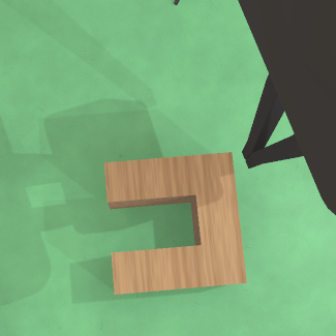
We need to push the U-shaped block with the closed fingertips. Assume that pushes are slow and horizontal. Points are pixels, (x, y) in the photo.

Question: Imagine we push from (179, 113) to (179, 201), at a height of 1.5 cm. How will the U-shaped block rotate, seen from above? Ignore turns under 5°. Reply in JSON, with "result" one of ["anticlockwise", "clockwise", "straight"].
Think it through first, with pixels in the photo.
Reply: In the photo, it goes mostly down.
The center of mass is at (179, 223).
The push's line passes through the center of mass.
Pushing down, through the center of mass, slides it with almost no turn.
Answer: {"result": "straight"}
